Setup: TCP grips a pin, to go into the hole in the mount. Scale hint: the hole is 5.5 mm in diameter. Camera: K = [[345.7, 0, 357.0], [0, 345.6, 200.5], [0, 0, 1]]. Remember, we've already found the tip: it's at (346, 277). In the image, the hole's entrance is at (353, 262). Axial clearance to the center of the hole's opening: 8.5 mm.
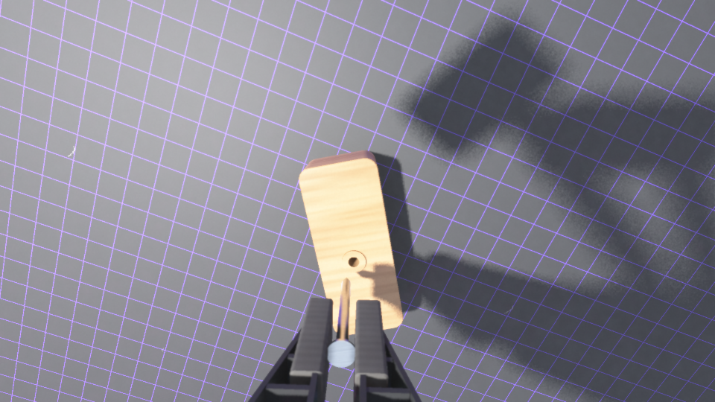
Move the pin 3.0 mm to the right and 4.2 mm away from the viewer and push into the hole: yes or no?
No. That move goes the wrong way. Tilt the pin's back end 6° away from the viewer, pivoting on its tip. Move the pin 3.0 mm to the right and 4.2 mm toward the viewer. Then guide it straight in.
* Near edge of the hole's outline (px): (354, 257)
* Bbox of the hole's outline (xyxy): [348, 257, 359, 267]
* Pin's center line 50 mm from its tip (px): (342, 337)
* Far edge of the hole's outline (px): (353, 267)
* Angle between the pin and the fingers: 6°
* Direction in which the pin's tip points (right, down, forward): [0.00, -0.17, 0.98]
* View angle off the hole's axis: 26°
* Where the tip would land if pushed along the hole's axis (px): (347, 269)
